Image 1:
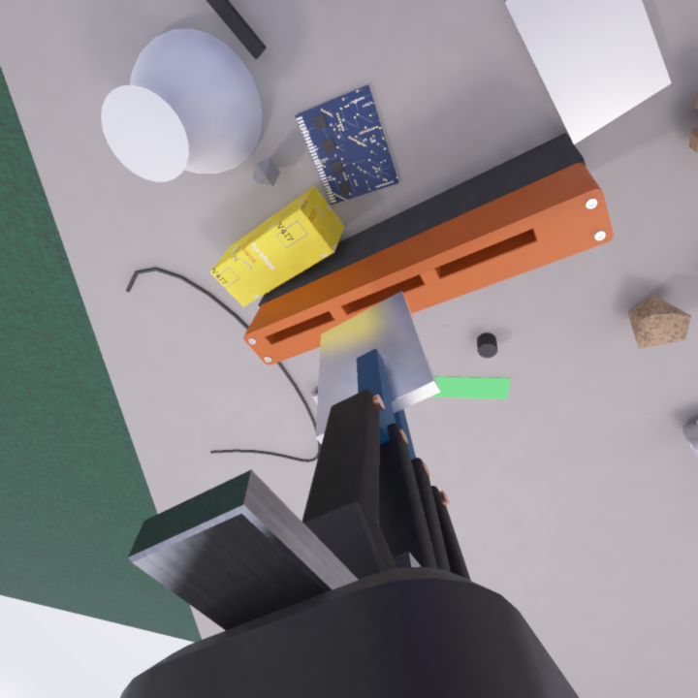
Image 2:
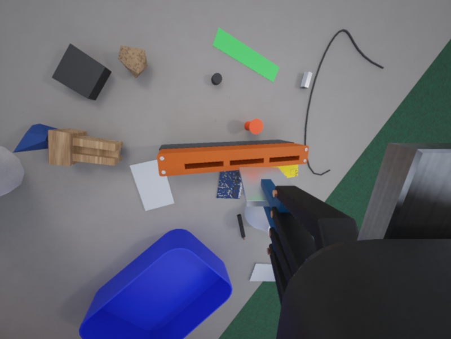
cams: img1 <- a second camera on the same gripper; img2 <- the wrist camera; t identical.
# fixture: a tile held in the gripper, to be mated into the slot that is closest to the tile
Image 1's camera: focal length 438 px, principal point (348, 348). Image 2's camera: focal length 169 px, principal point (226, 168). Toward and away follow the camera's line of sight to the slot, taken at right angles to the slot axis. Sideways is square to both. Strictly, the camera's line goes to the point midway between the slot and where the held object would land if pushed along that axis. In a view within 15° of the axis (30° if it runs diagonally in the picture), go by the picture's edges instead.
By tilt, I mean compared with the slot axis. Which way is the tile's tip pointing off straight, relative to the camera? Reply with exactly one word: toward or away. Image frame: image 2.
away
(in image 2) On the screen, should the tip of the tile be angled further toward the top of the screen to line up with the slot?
No
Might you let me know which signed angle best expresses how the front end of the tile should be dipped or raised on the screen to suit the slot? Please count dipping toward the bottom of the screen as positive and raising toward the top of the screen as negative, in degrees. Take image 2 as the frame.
+11°
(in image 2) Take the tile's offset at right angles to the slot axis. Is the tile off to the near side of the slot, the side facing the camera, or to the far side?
far
